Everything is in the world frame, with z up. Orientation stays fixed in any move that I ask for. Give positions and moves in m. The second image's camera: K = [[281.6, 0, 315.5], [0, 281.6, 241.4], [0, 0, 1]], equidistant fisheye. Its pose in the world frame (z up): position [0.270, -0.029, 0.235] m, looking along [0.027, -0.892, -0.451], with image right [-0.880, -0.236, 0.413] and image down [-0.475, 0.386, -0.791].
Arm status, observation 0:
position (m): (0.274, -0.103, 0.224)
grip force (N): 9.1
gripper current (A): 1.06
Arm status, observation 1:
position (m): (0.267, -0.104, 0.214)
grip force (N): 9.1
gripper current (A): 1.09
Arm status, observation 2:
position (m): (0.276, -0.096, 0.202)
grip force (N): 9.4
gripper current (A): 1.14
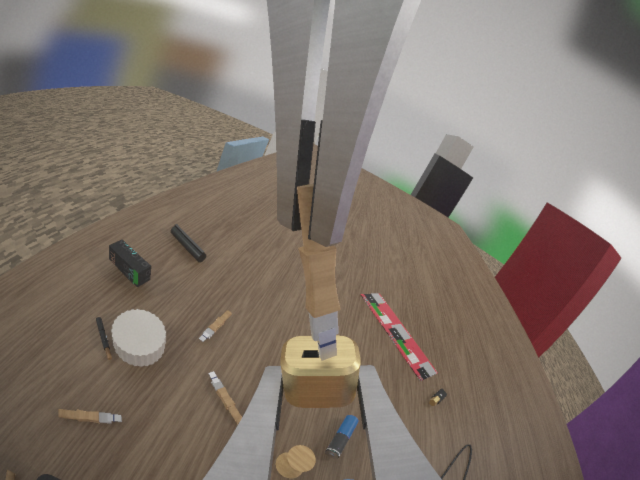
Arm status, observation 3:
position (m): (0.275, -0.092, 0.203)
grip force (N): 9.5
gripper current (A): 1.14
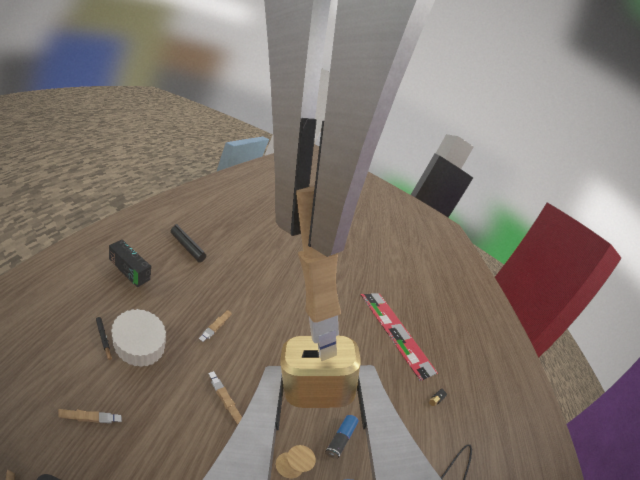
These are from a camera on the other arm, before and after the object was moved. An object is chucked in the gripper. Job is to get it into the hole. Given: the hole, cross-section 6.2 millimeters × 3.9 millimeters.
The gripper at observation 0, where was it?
(0.274, -0.103, 0.224)

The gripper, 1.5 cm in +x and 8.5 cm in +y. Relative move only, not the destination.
(0.015, 0.085, 0.000)
